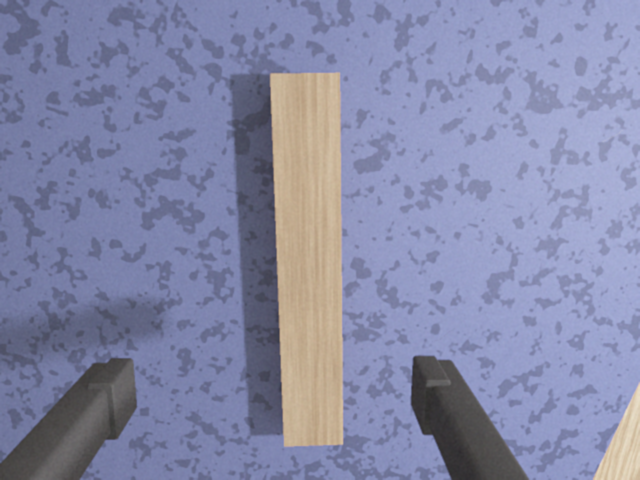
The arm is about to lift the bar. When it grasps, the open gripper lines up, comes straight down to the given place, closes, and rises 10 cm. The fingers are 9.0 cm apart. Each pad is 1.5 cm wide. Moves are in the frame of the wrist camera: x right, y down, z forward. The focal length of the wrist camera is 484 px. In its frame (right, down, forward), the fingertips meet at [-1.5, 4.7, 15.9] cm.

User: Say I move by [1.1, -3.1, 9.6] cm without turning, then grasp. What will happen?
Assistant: It's held firmly, and lifts cleanly.

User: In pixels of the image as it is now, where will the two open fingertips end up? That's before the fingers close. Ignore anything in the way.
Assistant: [227, 270] and [398, 270]

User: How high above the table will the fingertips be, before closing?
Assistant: 1.7 cm
